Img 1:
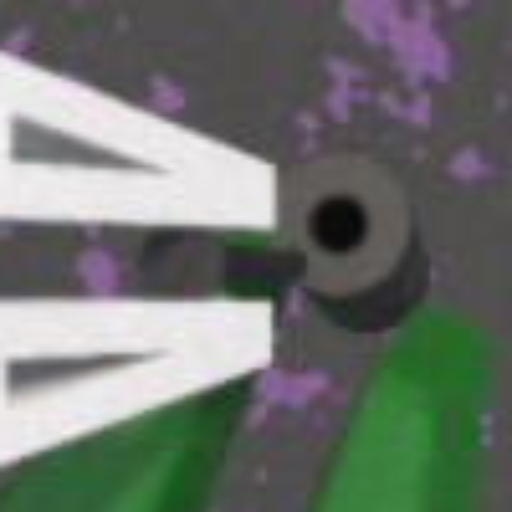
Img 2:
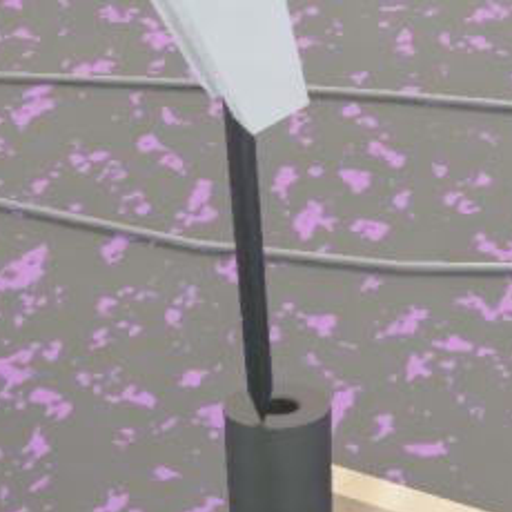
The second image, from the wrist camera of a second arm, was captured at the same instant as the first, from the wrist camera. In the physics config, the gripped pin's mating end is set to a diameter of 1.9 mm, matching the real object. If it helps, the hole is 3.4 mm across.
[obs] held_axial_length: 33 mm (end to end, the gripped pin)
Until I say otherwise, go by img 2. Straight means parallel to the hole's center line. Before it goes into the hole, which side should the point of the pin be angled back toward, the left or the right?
It should be angled back toward the left.
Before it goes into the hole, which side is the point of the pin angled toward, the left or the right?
It's angled toward the right.
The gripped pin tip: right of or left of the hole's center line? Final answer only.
left
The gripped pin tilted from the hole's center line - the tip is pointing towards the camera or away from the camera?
away
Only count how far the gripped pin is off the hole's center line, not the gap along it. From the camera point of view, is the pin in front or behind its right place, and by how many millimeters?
In front, 3.0 mm
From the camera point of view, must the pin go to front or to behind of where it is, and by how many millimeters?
To behind, 3.0 mm
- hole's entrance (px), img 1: [338, 223]
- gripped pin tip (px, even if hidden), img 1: [300, 265]
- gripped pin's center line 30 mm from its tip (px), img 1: [194, 263]
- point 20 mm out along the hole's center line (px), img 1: [305, 171]
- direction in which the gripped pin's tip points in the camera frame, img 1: [0.19, 0.02, 0.98]
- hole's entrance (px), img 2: [277, 405]
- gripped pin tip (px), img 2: [262, 420]
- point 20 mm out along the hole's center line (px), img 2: [266, 140]
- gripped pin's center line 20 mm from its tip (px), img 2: [242, 163]
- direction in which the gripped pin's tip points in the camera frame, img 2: [0.02, 0.79, 0.62]
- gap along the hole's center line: 0.2 mm
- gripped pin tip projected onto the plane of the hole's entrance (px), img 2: [262, 422]
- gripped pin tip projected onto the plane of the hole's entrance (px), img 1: [301, 265]
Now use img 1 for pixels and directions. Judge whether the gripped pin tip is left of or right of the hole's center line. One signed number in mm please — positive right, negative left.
-2.2
